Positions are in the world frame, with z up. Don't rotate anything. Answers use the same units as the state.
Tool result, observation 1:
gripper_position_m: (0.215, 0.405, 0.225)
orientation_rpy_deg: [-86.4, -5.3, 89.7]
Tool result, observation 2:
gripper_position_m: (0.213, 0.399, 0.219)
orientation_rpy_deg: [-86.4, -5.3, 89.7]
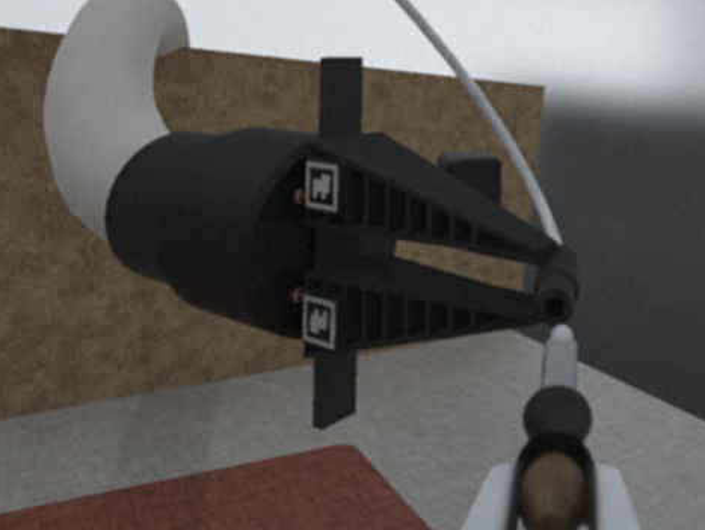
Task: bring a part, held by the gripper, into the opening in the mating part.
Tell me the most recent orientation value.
[-86.4, -5.3, 89.7]
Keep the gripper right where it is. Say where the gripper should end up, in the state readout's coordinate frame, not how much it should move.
(0.213, 0.399, 0.219)
